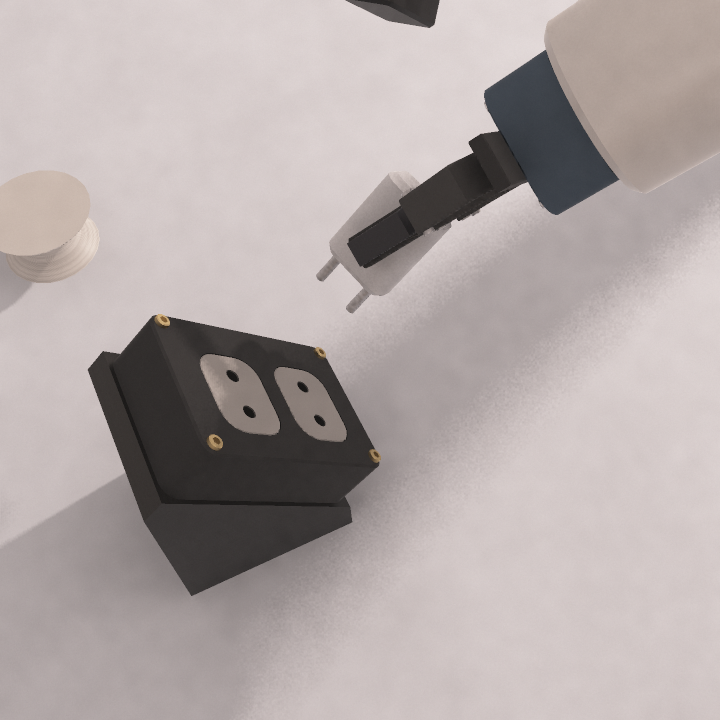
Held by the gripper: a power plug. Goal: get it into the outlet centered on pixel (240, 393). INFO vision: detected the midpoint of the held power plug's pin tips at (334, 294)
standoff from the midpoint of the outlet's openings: 42.9 mm
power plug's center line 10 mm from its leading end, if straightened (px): (349, 278)
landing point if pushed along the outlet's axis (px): (274, 357)

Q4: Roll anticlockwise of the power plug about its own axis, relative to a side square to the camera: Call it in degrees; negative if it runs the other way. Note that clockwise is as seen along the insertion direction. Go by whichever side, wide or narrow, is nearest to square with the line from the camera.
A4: -10

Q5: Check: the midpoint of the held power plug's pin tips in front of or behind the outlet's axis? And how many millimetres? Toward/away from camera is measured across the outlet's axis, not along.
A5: 42.0 mm behind

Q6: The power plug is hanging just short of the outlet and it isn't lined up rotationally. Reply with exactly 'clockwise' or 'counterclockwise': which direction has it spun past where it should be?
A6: counterclockwise

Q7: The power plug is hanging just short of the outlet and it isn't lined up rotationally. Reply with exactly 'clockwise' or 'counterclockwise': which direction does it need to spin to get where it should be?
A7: clockwise

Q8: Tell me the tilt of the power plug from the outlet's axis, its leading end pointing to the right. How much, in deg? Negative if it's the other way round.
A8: 1
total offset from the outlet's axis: 42.0 mm
